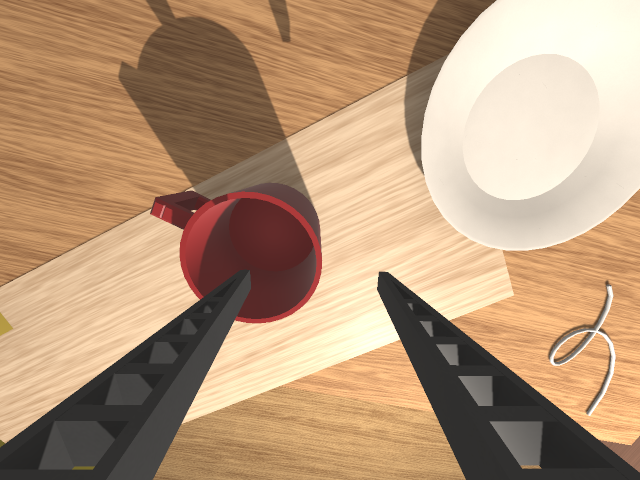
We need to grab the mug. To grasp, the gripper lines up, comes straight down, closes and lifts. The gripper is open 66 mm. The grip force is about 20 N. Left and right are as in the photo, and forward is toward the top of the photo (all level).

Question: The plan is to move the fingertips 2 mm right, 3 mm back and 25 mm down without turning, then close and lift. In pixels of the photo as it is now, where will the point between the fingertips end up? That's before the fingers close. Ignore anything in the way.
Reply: (318, 266)

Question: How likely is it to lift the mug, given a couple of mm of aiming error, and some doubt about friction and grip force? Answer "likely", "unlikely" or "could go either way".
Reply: could go either way
